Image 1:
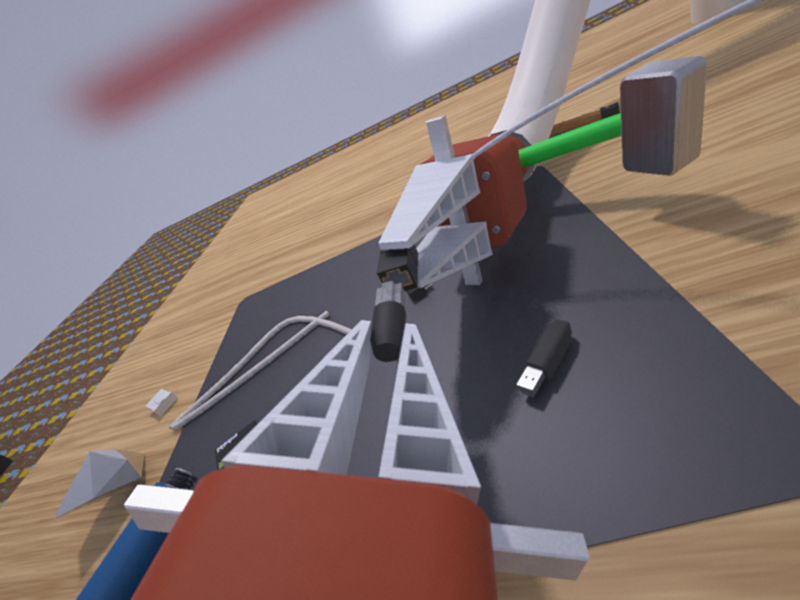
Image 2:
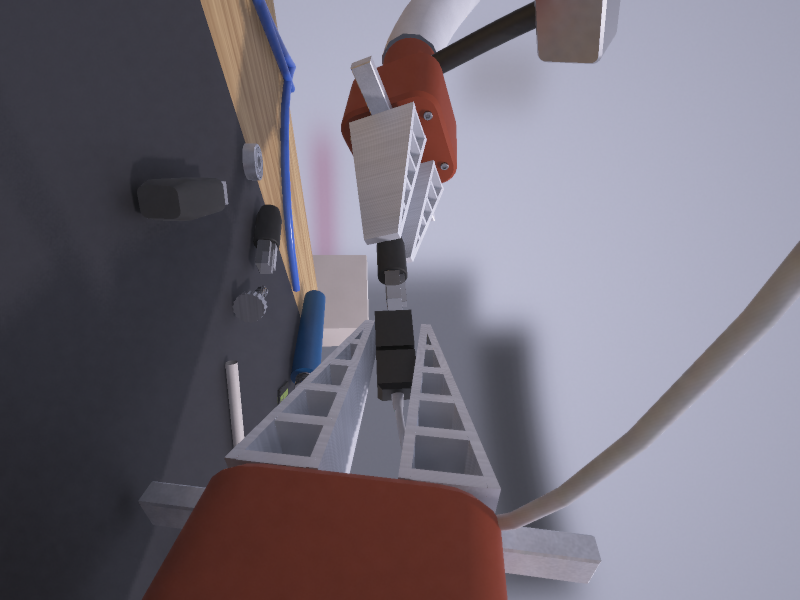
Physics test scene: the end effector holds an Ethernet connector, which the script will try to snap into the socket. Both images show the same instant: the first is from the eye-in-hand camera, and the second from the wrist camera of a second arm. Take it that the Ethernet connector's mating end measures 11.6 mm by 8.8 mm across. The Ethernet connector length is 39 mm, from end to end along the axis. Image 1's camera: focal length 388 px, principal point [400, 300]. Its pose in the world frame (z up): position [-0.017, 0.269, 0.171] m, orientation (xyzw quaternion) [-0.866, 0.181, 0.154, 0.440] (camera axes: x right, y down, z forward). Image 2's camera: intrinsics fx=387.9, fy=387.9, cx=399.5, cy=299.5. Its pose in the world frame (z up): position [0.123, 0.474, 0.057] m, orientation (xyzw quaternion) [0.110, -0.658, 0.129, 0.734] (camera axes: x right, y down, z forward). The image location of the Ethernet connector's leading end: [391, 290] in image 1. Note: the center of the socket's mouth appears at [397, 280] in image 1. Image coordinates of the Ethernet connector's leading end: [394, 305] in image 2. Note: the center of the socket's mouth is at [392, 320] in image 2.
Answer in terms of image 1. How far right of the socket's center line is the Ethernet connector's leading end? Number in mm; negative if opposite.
-2.4
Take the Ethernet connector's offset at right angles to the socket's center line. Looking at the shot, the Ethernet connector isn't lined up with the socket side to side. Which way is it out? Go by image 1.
Left
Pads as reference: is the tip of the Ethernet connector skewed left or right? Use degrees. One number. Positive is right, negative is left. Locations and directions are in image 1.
-4.5
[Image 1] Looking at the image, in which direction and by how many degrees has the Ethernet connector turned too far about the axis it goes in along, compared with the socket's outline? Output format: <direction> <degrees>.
clockwise 4.8
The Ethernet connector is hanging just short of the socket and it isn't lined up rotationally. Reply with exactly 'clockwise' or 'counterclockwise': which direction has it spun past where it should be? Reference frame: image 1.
clockwise
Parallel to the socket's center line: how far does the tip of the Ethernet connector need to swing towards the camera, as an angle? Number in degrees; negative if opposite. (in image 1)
0.8
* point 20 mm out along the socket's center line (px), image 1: [394, 307]
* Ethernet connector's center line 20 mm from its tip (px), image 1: [389, 319]
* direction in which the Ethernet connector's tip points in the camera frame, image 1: [0.02, -0.63, 0.77]
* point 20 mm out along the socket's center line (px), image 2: [390, 282]
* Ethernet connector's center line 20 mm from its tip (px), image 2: [392, 268]
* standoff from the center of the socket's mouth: 8.8 mm
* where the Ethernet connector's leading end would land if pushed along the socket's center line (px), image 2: [395, 322]
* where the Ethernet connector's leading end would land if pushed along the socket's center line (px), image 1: [392, 279]
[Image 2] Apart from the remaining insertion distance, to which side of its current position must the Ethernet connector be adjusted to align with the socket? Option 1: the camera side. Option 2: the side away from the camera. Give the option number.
1
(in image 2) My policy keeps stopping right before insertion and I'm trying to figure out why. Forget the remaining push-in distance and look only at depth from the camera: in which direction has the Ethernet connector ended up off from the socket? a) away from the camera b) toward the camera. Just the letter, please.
a
